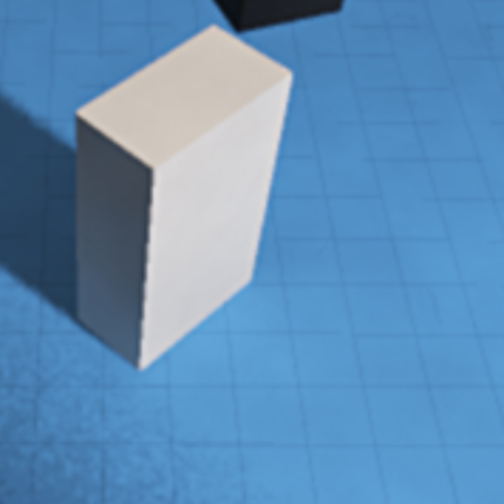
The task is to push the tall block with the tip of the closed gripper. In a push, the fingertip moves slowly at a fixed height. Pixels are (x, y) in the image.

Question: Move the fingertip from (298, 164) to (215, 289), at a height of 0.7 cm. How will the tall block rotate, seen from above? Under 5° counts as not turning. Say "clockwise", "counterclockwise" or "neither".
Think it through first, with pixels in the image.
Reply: In the image, it goes mostly down.
The center of mass is at (174, 207). Projected to the push's height, it's at (167, 285).
The push's line passes right of the center of mass.
Pushing down, right of the center of mass, turns it clockwise.
Answer: clockwise
